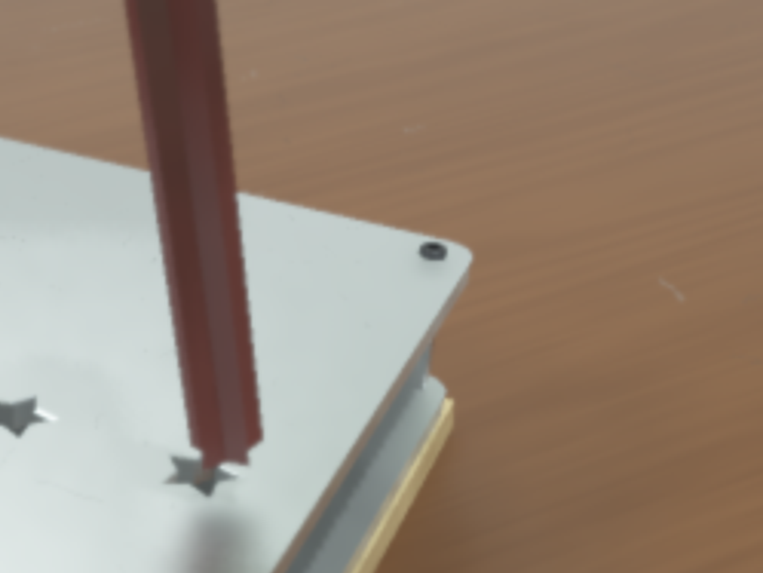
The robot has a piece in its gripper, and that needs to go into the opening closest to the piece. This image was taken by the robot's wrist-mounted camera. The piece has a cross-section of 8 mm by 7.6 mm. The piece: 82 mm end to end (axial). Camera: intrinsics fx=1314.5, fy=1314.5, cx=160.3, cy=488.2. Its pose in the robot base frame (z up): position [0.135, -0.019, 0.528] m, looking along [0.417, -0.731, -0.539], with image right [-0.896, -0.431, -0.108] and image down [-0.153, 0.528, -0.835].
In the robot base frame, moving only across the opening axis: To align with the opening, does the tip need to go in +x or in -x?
+x
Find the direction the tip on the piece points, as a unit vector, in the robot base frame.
[0.00, -0.07, -1.00]
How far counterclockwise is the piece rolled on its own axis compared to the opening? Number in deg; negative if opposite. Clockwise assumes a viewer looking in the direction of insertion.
23
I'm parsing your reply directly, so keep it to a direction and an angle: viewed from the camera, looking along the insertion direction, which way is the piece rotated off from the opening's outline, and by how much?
counterclockwise 23°
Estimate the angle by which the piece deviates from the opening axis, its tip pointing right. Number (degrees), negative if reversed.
10
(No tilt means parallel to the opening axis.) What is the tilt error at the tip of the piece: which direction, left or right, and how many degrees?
Right, 10°
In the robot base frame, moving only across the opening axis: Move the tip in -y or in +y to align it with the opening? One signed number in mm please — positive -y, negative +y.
2
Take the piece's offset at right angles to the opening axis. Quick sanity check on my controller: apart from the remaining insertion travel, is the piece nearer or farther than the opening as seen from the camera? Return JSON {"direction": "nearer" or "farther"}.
{"direction": "nearer"}
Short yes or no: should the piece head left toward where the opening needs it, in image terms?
Yes
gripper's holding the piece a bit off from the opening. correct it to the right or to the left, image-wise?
to the left
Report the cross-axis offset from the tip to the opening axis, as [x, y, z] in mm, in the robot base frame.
[3.6, -1.6, 0.6]
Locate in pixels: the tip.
(227, 452)
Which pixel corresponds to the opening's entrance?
(200, 471)
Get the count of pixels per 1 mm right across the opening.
9.0
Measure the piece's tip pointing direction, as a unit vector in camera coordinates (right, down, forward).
[0.13, 0.80, 0.59]
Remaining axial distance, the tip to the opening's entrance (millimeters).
5 mm
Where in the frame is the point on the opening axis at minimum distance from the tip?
(202, 435)
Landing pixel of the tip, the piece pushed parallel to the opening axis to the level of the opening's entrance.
(224, 488)
